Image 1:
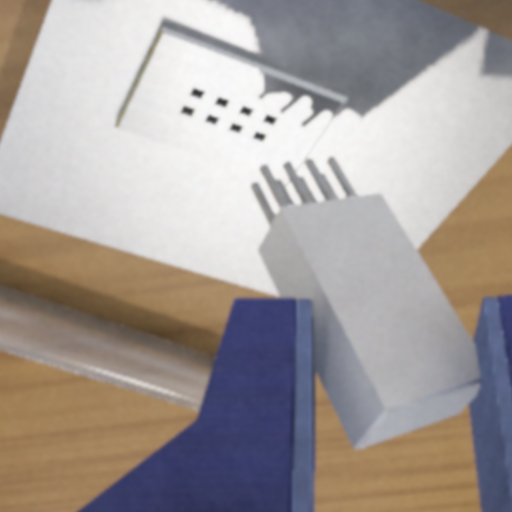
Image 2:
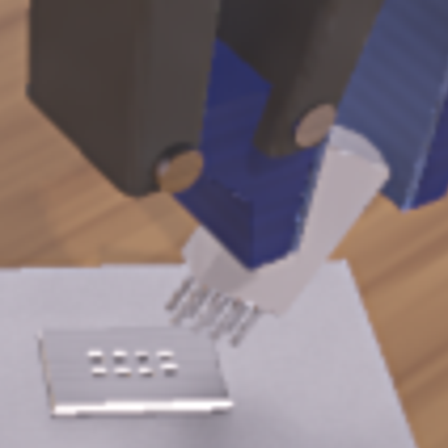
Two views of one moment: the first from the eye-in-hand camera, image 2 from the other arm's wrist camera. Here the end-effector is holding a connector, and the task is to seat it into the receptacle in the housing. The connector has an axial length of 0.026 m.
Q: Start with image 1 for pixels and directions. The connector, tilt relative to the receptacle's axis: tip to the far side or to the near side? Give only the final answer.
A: Near side
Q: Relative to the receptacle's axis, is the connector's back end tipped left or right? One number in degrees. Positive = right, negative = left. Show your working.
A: Tip at [292, 170]
20 mm back along its center line: [392, 351]
If it were straight, that would be at [285, 355]
The difference has a component of 110.7 px right
At about 12.34 px/mm, that's 110.7 / 12.34 = 9.0 mm
Its back end leans asin(9.0 / 20) = 27° that way, so its tip points left
=> +27
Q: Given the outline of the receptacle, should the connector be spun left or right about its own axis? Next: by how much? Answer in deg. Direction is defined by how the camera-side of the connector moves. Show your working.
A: Across its tip, its midline runs from [254, 175] to [328, 166]
Matched to the receptacle, that would run from [255, 172] to [326, 169]
So it's rolled about 4° left
=> 4 deg right
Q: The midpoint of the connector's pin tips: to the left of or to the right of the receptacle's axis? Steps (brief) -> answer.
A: Tip at [292, 170], receptacle at [229, 115]
Gap along the axis ≈ 4.7 mm
Pushed straight in, it lands at [293, 136]
Its miss has a component of 66.3 px right
Scale that way ≈ 10.16 px/mm
Offset = 66.3 / 10.16 = 6.5 mm
=> Right
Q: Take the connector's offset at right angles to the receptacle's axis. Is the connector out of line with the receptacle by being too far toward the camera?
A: No
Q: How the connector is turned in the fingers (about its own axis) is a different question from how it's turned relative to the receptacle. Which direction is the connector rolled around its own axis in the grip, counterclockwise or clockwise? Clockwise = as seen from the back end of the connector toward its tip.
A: Clockwise
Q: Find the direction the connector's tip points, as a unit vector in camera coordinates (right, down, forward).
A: [-0.44, -0.70, 0.57]
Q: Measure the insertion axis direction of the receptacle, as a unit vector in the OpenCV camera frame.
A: [-0.01, -0.65, 0.76]
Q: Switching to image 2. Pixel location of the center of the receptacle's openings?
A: [133, 364]
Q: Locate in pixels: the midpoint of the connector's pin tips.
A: [200, 327]
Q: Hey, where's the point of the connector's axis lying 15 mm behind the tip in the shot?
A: [279, 218]
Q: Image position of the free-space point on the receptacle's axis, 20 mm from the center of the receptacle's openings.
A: [150, 212]
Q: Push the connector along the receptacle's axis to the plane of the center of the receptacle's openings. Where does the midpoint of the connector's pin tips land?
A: [196, 361]
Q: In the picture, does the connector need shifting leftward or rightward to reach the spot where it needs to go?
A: It needs shifting leftward.
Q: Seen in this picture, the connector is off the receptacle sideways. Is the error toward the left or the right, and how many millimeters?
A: Toward the right, 6.6 mm
